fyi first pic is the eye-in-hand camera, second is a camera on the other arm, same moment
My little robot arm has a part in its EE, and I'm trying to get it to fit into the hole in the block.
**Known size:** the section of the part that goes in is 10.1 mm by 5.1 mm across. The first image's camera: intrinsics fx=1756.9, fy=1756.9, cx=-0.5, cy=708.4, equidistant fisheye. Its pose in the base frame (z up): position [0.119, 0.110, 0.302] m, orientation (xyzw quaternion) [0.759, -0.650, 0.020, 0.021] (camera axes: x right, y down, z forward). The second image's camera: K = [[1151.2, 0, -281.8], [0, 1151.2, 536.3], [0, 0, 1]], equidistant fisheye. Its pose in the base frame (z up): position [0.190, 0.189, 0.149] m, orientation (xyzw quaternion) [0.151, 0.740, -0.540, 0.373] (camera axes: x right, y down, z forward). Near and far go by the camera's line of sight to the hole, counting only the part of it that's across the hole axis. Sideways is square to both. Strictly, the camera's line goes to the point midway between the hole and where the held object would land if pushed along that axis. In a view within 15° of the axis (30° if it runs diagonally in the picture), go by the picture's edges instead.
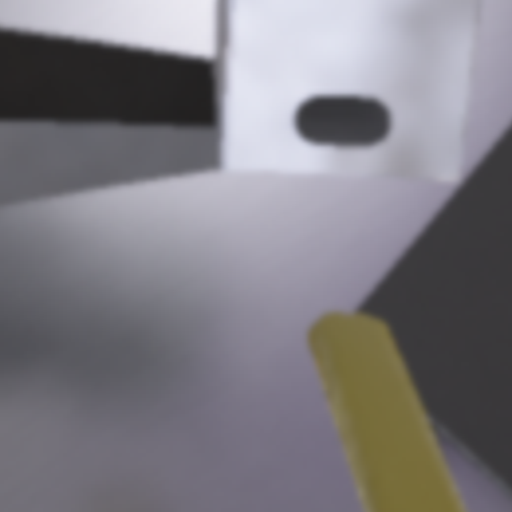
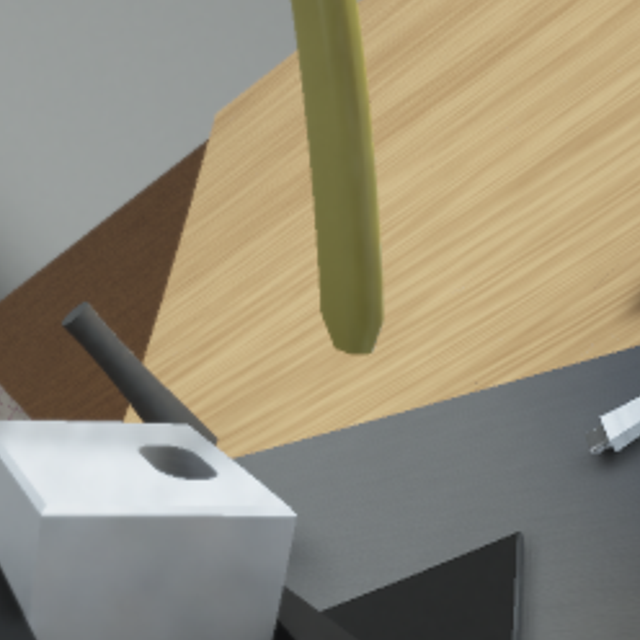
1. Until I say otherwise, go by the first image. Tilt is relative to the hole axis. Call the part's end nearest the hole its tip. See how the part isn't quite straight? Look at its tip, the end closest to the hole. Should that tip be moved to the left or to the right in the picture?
Right
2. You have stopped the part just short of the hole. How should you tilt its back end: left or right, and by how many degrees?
Left, 6°
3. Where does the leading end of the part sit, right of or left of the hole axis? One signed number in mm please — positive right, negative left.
-4.2
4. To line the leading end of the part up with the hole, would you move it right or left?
right
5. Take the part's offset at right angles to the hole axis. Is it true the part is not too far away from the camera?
No
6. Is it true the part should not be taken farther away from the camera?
Yes
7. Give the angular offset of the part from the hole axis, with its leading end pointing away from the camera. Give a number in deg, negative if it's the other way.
+8
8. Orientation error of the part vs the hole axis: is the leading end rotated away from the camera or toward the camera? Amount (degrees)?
8° away
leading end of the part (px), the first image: (342, 323)
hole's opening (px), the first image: (342, 121)
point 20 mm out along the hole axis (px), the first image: (358, 201)
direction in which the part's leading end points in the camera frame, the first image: [0.00, -0.60, 0.80]
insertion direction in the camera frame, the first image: [0.07, -0.72, 0.69]
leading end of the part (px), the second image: (353, 350)
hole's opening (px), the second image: (177, 461)
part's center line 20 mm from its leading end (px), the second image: (342, 172)
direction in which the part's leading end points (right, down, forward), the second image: [0.16, 0.94, 0.30]
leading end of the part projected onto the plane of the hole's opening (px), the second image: (335, 463)
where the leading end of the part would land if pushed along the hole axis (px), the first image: (334, 265)
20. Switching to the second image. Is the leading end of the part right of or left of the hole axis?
right
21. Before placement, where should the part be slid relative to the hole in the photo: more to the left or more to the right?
It should be slid more to the left.
